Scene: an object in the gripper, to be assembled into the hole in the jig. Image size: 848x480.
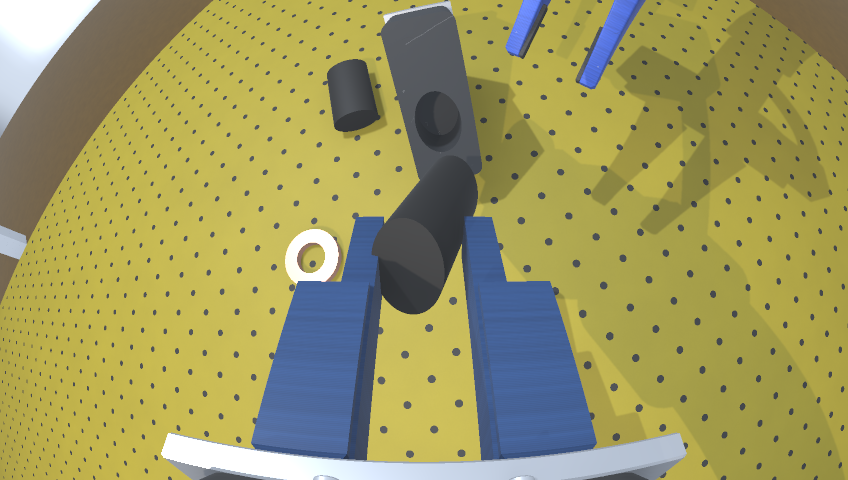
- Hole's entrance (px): (438, 122)
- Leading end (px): (450, 195)
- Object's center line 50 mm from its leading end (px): (410, 263)
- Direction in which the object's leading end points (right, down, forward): [0.29, -0.49, 0.82]
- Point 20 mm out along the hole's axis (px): (439, 136)
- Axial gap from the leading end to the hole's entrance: 69.3 mm
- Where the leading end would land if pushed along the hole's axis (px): (443, 129)
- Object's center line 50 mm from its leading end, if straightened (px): (459, 283)

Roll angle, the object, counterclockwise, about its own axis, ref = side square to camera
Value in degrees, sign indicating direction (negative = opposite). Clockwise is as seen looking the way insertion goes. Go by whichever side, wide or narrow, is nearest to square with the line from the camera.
25

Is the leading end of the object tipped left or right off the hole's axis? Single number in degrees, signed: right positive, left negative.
16

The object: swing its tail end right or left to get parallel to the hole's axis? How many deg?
Right, 16°

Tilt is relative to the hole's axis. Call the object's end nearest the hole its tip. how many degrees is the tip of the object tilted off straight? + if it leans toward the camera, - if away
-9°

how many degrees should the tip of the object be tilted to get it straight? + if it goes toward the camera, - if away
+9°

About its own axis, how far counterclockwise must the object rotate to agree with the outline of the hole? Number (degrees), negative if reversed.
12

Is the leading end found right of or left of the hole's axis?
Right

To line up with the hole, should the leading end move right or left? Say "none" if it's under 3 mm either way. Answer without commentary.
none

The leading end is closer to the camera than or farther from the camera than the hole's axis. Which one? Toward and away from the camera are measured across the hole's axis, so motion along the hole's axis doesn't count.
Farther

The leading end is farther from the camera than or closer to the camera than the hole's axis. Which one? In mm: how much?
Farther, 4.6 mm
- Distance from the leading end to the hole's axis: 5.1 mm
